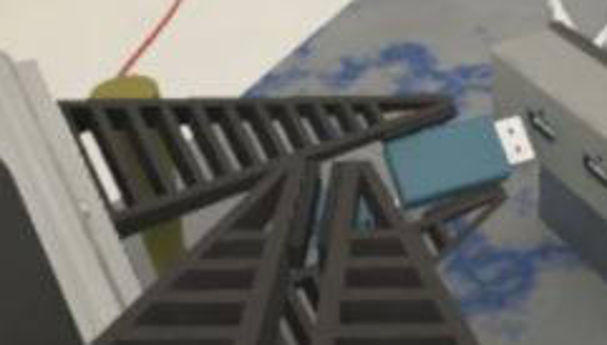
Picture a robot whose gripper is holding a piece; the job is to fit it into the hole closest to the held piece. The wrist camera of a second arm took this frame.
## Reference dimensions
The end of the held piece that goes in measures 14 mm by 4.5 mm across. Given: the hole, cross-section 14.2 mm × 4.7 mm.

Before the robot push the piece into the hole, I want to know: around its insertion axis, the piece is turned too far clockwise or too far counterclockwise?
Too far clockwise
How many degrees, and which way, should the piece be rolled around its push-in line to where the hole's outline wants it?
35° counterclockwise.
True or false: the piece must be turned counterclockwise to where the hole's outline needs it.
True
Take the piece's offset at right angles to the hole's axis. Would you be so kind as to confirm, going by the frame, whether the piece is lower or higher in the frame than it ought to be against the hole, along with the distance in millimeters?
Lower, 1.9 mm
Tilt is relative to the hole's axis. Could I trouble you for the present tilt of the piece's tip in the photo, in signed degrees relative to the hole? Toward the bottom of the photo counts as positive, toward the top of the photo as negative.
+3°
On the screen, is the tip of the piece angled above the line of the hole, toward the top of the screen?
No
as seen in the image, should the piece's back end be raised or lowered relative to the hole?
it should be lowered.
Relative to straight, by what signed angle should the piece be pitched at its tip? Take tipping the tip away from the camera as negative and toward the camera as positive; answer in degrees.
-9°
